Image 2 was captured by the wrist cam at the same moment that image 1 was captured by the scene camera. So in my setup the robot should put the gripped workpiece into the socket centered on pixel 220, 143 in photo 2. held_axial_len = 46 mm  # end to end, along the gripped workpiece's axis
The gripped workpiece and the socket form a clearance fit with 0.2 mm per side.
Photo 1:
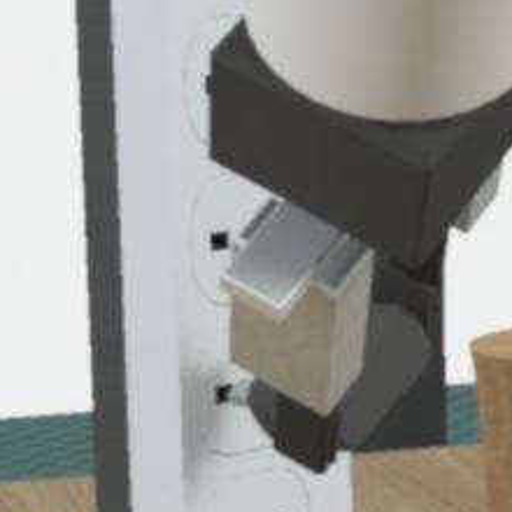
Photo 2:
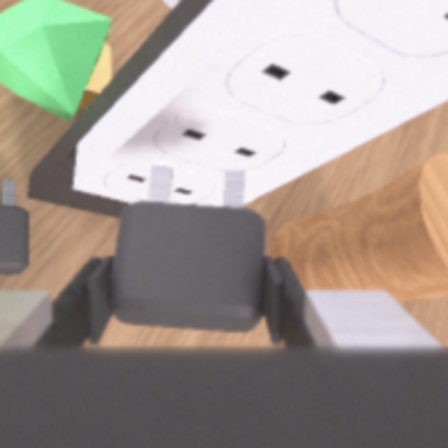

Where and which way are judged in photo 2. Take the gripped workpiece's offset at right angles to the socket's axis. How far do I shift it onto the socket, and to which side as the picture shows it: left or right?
7 mm to the right

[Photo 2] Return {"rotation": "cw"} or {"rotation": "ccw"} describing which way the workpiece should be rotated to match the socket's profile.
{"rotation": "cw"}

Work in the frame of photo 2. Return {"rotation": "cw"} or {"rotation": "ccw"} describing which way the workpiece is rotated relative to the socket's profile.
{"rotation": "ccw"}

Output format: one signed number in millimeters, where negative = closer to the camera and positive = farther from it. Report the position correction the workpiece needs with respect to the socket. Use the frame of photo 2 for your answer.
18

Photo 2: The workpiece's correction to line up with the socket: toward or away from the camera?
Away

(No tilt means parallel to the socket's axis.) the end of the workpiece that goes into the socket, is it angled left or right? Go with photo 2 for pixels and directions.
right

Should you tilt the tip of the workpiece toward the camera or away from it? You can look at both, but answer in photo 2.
toward

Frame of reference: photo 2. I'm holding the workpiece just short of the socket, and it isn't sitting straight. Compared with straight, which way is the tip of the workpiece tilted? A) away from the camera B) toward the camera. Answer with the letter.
A
